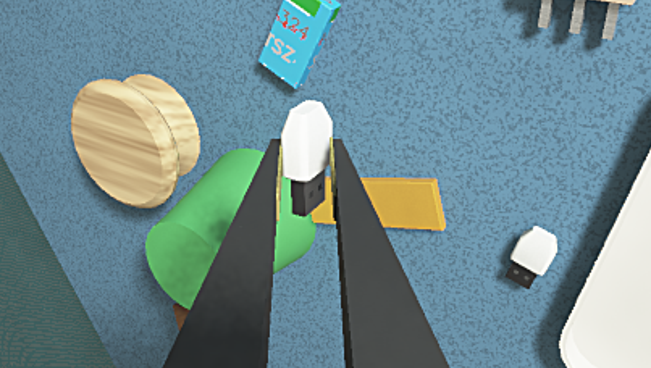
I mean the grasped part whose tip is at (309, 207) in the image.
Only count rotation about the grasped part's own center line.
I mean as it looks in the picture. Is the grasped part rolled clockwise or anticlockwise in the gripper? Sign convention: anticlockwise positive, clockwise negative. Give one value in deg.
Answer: -30
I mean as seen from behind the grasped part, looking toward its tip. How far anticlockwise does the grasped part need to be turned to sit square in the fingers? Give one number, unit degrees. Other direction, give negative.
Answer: 30
